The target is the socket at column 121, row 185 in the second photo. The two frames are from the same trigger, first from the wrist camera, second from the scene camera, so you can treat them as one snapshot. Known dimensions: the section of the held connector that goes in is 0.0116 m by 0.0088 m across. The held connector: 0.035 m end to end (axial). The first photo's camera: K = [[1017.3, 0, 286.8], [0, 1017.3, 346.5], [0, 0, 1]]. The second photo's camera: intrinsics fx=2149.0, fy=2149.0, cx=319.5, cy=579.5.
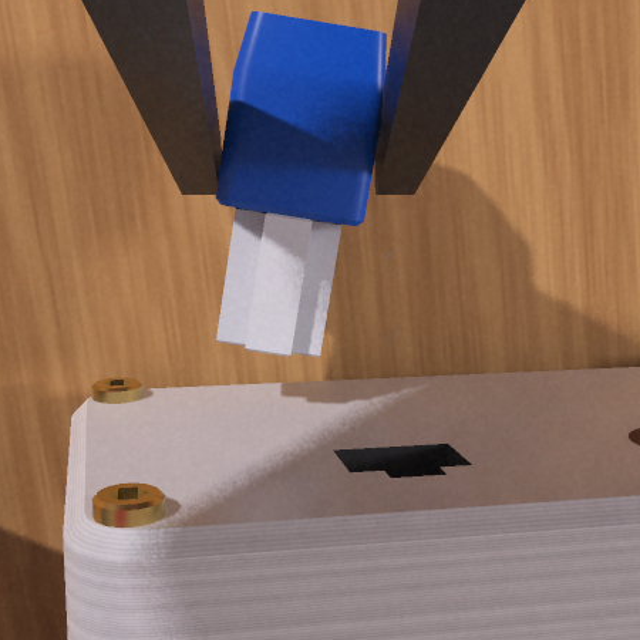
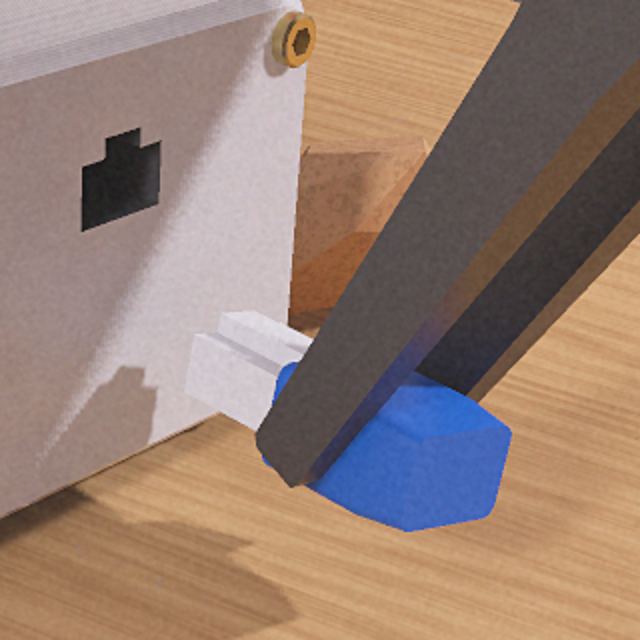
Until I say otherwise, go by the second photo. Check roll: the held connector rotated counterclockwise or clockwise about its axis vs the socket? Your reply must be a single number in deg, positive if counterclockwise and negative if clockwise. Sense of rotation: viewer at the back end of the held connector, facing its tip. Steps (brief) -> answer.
Across its tip, its midline runs from (219, 396) to (234, 320)
Matched to the socket, that would run from (225, 394) to (228, 321)
So it's rolled about 11° clockwise
Answer: -11
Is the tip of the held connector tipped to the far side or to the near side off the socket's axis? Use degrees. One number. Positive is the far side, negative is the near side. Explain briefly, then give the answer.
If it were straight, the held connector would be seen about 56° from end-on
It's seen about 48° from end-on
Its back end leans 56 - 48 = 8° to the near side, so its tip points to the far side
Answer: +8
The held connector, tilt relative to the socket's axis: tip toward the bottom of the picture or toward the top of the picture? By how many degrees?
4° up
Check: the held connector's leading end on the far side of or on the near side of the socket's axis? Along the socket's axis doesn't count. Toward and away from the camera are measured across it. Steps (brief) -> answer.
The second photo: tip at (227, 358), socket at (121, 185)
The first photo: tip at (268, 344), socket at (401, 457)
Let g be the gap along the axis, d the offset away from the second photo's camera, and s the offset downward in the second photo
s ≈ 13.0 mm
In the second photo it looks 17.0 mm out along the axis: 0.78 g + 0.62 d - 0.02 s = 17.0
In the first photo it looks -15.3 mm across the axis (right is positive): -0.98 d + 0.2 s = -15.3
Solving: g = 7.6 mm, d = 18.3 mm
Answer: Far side
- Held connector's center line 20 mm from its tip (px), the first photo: (296, 167)
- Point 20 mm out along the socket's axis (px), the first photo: (405, 253)
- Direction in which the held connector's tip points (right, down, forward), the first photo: [-0.15, 0.97, 0.19]
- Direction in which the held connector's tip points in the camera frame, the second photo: [-0.68, -0.41, 0.61]
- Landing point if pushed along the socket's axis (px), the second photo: (175, 337)
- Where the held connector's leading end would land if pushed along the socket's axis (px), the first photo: (268, 408)
